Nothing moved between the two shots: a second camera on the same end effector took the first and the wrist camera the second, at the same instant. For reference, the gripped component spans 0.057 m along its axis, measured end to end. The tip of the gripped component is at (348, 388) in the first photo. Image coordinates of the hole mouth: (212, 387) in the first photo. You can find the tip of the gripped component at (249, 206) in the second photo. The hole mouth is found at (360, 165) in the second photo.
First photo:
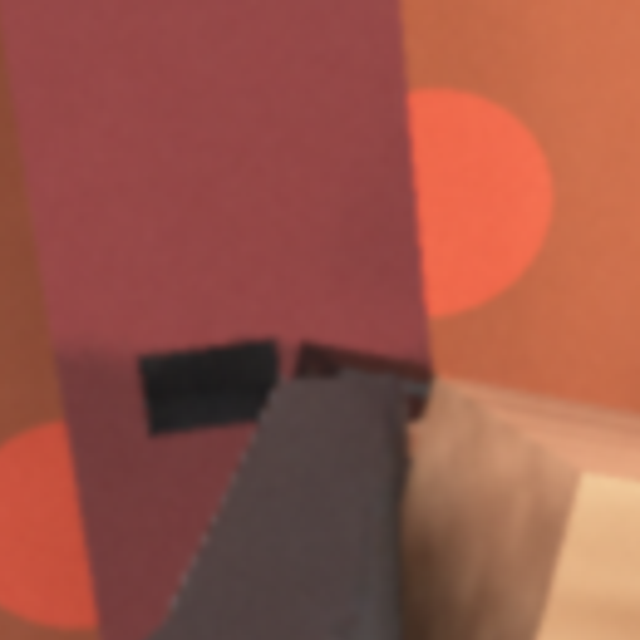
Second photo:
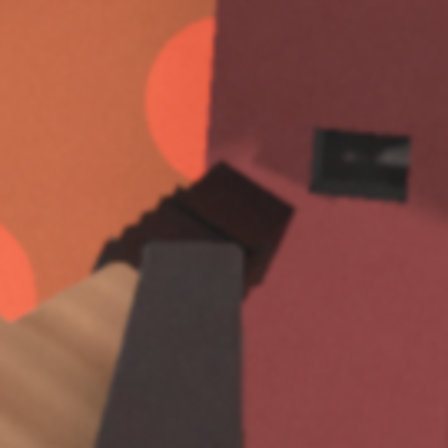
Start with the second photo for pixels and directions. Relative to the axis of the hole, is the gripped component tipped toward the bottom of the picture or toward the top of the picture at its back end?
down

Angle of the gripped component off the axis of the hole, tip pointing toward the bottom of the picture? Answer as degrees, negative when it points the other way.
-9.0

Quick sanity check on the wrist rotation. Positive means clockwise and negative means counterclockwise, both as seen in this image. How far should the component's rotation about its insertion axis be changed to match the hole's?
-23.0°

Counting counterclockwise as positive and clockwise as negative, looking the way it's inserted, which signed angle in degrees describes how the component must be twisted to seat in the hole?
23.0°

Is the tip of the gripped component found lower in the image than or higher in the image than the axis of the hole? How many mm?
2.0 mm lower

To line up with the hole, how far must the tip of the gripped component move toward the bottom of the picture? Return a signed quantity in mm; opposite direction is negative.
-2.0

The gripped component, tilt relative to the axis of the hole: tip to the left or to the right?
right

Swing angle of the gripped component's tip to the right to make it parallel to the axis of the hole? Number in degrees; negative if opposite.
-14.3

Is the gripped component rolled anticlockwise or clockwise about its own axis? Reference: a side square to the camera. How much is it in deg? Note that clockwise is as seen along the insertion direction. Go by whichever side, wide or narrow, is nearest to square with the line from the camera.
20.6° anticlockwise
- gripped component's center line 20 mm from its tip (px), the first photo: (458, 468)
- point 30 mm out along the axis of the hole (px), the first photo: (249, 612)
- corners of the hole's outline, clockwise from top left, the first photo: (136, 355), (277, 336), (287, 418), (148, 438)
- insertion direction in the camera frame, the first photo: [-0.25, -0.44, 0.86]
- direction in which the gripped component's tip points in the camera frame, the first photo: [-0.46, -0.23, 0.85]
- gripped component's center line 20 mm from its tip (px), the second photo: (134, 309)
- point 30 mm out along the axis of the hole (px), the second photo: (293, 263)
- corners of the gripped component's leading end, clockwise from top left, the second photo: (223, 160), (296, 207), (275, 253), (203, 205)
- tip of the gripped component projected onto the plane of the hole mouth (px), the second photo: (269, 183)
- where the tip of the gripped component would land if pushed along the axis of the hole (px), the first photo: (335, 338)

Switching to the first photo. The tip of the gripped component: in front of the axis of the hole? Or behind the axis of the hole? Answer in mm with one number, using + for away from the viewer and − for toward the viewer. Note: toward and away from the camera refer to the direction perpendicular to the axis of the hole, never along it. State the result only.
-1.8

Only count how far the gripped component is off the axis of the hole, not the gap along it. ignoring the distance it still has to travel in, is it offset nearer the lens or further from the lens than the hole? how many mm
nearer the lens, 1.8 mm
